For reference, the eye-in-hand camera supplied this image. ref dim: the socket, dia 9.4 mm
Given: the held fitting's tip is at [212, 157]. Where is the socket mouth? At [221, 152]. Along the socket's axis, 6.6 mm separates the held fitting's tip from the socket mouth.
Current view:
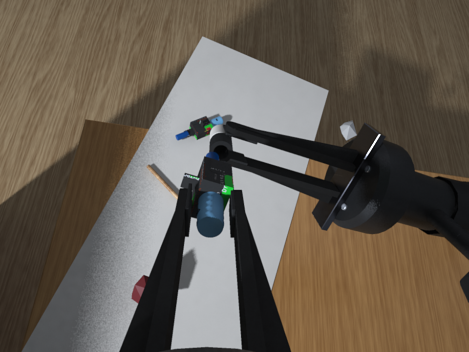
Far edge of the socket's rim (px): [221, 159]
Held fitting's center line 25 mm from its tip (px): [211, 176]
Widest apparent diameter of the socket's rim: 15 px
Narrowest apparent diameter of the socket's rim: 14 px
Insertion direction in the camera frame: [-0.04, -0.46, 0.88]
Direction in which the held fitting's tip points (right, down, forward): [-0.04, -0.46, 0.88]
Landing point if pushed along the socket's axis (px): [212, 153]

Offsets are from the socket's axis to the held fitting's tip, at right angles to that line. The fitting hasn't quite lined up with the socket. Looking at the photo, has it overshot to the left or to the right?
It has overshot to the left.

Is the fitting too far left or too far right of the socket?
left
